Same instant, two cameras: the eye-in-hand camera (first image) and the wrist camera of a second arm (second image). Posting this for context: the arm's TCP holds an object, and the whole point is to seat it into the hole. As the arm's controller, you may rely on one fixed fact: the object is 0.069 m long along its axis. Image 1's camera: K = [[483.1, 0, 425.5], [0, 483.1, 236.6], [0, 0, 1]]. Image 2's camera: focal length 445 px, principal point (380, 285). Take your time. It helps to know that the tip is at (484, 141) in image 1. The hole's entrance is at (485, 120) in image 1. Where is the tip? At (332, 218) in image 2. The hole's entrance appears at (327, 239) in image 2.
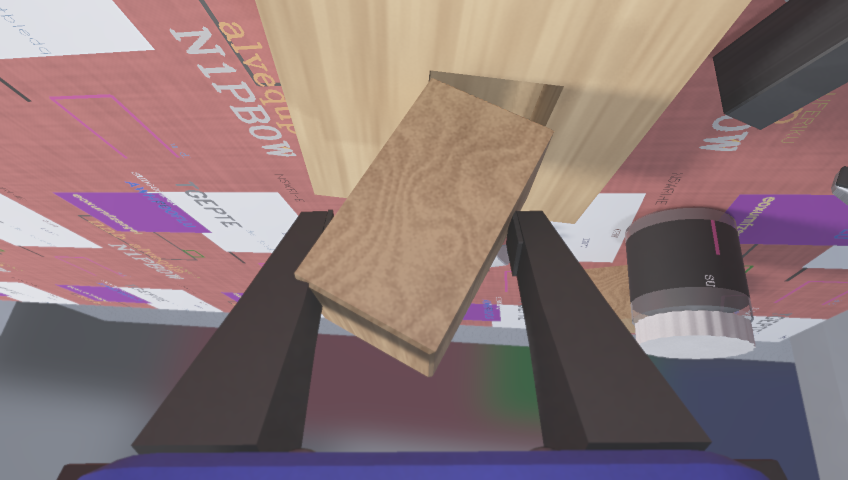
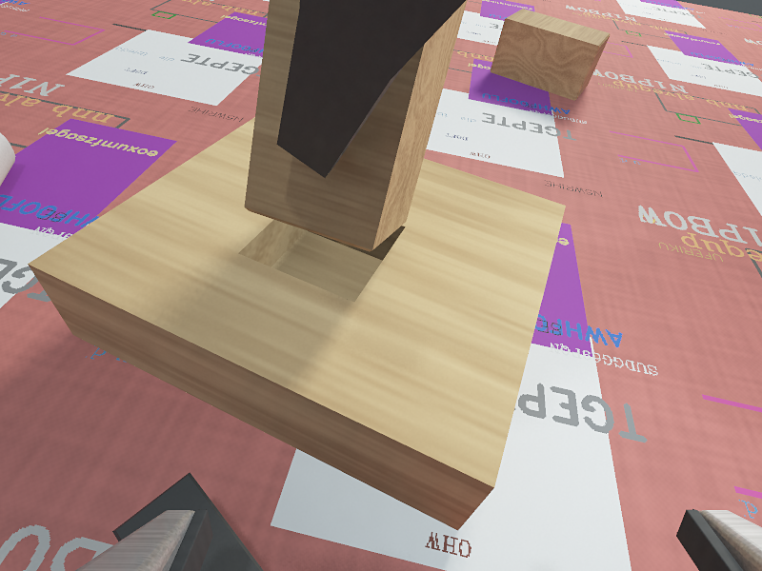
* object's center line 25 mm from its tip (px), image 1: (447, 203)
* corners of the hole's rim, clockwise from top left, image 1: (429, 70), (564, 86), (529, 160), (422, 148)
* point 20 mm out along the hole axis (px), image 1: (482, 173)
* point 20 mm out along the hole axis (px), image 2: (328, 186)
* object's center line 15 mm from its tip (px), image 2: (342, 169)
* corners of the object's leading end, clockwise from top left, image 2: (248, 211), (305, 193), (401, 224), (369, 251)
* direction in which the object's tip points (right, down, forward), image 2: [-0.24, 0.89, 0.40]
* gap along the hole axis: 9 mm
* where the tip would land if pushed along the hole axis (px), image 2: (331, 241)
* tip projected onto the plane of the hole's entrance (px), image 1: (486, 117)

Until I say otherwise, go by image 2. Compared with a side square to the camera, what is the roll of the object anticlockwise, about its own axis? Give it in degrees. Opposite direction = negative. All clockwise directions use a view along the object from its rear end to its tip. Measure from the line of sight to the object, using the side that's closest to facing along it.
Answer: -19

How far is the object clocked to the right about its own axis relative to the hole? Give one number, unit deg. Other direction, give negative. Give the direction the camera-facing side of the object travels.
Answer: 3

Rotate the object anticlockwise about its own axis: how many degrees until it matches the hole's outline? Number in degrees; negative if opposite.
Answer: -3

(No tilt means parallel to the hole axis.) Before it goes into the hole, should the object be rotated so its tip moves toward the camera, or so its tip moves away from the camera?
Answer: It should be rotated so its tip moves away from the camera.

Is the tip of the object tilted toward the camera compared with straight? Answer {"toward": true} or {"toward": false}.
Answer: {"toward": true}

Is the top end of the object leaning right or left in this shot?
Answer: Right.

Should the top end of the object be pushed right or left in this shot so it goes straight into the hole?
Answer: Left.
